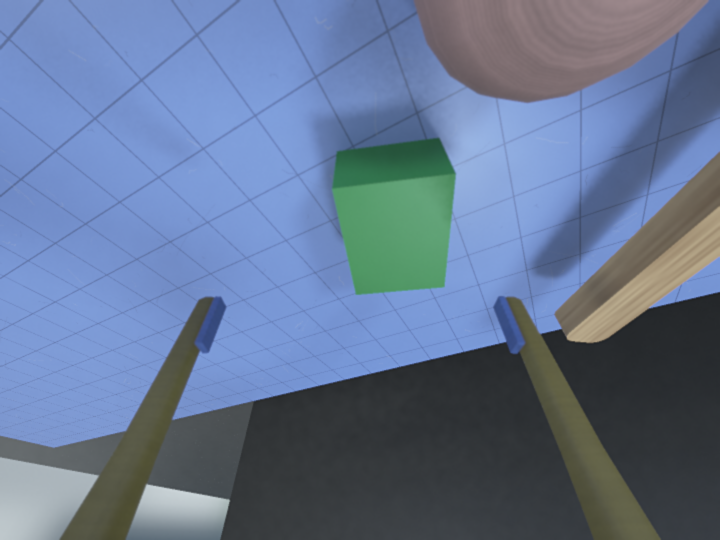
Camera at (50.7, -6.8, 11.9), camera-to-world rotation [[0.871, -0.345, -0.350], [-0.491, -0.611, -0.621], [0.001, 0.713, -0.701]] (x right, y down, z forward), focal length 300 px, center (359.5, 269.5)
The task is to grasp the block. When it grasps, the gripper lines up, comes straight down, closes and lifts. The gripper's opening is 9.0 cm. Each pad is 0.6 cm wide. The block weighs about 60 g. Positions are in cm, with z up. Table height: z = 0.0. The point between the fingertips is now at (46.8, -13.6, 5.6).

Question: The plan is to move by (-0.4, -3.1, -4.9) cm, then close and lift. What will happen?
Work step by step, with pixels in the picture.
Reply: Open fingertips: (295, 262) and (469, 262)
Their height above the table: 0.8 cm
Way in: clear.
The fingers overlap it by 2.1 cm from their tips.
They only catch its edge, so the first finger pushes it aside.
Answer: A finger catches its edge, and pushes it aside.

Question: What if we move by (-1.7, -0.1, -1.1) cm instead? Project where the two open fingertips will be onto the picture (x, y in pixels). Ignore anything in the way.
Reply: (202, 294) and (439, 294)
